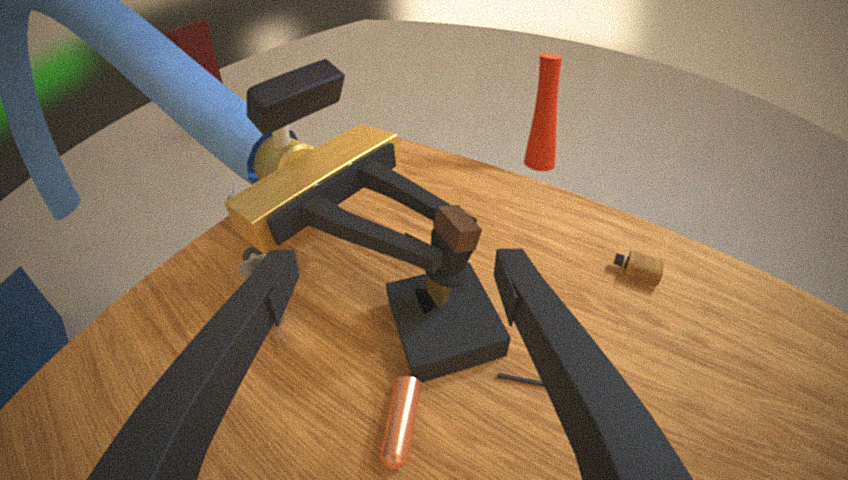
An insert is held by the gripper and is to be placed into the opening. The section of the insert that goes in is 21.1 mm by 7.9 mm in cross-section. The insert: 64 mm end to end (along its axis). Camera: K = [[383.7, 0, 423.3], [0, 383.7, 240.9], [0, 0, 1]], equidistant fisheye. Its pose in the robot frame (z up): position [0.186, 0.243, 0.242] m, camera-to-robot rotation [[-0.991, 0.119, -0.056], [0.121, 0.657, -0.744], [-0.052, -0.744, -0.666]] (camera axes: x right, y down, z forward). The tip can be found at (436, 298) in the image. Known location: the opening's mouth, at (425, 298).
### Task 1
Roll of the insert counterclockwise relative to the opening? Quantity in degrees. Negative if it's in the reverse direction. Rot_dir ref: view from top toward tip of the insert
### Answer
+9.2
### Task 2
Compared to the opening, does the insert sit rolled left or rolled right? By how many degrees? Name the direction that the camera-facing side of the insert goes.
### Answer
right, 9.2 degrees
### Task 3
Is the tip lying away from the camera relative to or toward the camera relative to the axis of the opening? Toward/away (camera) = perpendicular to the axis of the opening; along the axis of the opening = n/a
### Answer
toward
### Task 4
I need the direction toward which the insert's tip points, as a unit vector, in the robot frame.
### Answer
[0.25, 0.08, -0.97]
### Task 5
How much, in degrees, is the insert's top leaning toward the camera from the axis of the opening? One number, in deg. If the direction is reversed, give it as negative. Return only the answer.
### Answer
-6.1
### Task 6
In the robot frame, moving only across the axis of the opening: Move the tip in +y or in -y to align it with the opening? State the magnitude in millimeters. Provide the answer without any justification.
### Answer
-y, 3.5 mm
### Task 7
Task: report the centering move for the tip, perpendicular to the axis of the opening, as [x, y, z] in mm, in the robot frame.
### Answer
[7.2, -3.5, 0.0]
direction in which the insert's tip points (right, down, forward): [-0.19, 0.80, 0.57]
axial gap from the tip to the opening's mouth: 3.4 mm
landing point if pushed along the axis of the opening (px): (436, 301)
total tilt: 15.1 degrees
